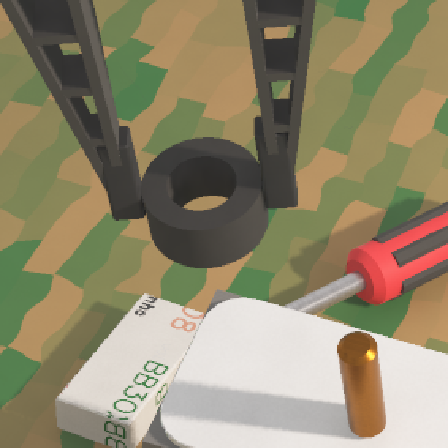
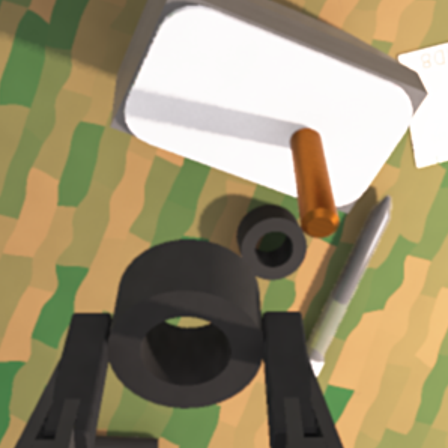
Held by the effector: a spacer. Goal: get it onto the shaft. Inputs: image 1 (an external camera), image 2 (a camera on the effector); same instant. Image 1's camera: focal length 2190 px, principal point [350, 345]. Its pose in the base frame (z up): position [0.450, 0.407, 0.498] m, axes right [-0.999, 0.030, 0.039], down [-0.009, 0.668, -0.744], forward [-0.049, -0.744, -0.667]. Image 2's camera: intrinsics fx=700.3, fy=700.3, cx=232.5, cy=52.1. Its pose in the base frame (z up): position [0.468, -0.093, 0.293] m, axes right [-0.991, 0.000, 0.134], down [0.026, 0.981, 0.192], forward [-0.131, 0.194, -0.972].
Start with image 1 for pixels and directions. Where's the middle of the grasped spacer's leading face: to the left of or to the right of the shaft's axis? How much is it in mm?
left, 30.7 mm
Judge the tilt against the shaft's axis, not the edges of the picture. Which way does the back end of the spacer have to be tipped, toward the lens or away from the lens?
Toward the lens
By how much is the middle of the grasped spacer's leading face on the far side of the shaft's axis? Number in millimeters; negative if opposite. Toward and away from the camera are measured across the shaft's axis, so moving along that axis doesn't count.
19.4
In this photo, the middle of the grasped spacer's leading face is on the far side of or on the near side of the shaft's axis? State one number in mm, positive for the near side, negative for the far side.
-19.4
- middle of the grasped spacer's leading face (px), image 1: [209, 222]
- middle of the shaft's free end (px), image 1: [356, 345]
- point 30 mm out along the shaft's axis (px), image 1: [347, 281]
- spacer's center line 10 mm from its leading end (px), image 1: [204, 196]
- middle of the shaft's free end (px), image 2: [320, 227]
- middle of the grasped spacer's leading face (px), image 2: [189, 295]
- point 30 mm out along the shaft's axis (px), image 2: [336, 317]
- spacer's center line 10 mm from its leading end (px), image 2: [187, 332]
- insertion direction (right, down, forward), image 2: [-0.01, -0.46, 0.89]
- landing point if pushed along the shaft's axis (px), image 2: [196, 180]
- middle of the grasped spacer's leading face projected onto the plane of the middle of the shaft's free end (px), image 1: [228, 305]
